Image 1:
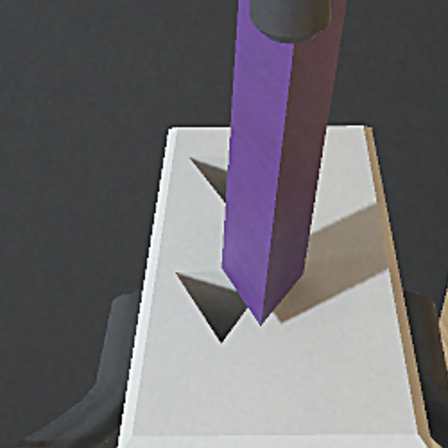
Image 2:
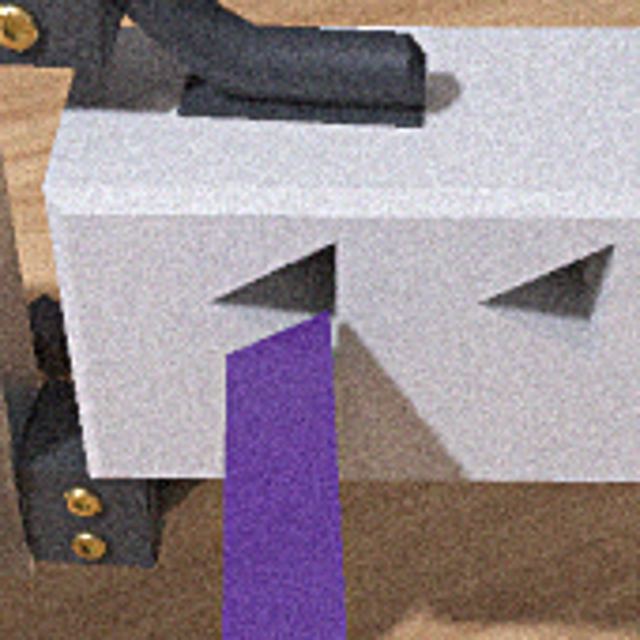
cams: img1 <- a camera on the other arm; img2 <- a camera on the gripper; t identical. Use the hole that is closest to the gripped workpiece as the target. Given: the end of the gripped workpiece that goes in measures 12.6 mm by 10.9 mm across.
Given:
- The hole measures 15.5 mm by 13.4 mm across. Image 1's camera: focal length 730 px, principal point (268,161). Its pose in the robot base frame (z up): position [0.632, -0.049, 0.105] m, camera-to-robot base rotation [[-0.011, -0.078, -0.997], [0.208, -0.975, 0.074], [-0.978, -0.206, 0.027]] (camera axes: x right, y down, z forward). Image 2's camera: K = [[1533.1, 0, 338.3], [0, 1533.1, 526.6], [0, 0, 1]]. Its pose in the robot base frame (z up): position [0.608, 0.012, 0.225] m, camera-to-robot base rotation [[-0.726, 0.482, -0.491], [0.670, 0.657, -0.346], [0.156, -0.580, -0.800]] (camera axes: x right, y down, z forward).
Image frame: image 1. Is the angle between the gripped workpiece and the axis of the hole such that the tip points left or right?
Left
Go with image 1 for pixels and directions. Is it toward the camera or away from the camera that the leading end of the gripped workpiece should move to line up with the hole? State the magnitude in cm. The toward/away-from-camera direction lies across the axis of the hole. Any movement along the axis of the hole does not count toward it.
Away, 0.04 cm
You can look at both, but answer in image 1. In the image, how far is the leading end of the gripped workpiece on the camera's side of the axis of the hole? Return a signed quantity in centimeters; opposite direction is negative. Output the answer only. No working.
+0.04
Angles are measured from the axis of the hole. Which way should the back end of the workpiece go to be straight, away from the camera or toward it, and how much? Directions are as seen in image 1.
Toward the camera, 2.8 degrees.
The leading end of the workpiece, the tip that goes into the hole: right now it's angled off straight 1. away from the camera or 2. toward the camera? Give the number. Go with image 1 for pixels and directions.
2
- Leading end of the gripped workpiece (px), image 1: (261,288)
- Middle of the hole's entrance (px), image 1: (223,294)
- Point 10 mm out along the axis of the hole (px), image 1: (220,248)
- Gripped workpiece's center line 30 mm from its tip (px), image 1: (281,120)
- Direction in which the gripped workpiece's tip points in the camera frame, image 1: [-0.08, 0.80, 0.60]
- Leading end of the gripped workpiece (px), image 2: (294,354)
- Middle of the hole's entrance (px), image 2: (294,302)
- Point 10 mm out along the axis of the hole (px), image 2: (291,363)
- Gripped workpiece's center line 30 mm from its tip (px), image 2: (300,577)
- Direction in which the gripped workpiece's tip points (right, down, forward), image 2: [-0.04, -0.77, 0.63]
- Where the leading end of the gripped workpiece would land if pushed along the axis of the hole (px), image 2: (294,345)
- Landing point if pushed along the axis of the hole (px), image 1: (262,294)
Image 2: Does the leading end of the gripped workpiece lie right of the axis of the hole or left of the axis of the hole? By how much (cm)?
Right, 0.03 cm
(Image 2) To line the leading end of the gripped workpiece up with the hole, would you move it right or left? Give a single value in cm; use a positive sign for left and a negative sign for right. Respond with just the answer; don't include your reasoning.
+0.03
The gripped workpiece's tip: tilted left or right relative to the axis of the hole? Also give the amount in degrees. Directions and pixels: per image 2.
Left, 3.4°
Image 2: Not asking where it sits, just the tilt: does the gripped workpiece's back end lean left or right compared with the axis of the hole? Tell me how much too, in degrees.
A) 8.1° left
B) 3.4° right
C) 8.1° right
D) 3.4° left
B
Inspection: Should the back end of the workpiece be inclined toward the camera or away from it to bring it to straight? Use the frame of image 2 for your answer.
The back end should be inclined 4.9° toward the camera.
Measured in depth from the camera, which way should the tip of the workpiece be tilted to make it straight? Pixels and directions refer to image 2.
Away from the camera
